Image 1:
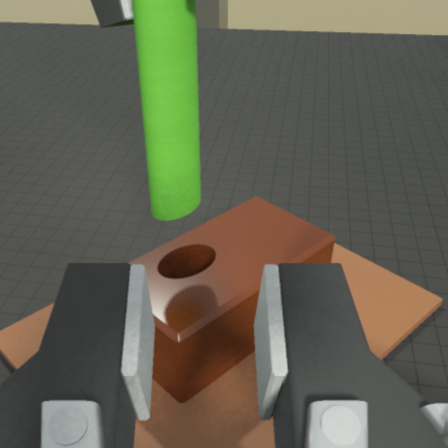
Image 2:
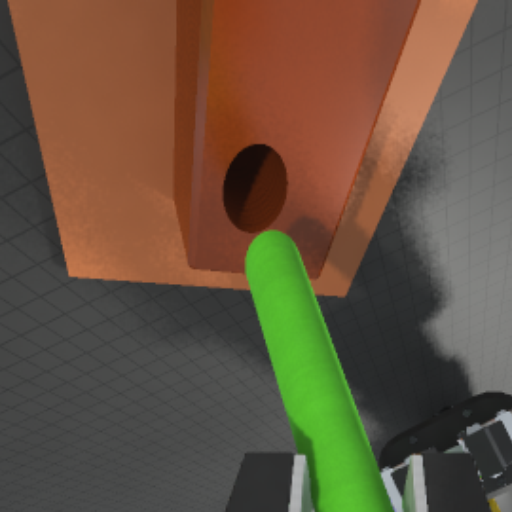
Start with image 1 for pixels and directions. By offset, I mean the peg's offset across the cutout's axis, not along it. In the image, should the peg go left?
No

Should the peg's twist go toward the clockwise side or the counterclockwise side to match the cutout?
clockwise

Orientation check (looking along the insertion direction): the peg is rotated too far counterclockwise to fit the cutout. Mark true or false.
True

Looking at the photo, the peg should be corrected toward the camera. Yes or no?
No

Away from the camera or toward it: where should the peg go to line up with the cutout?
Away from it

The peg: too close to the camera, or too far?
Too close
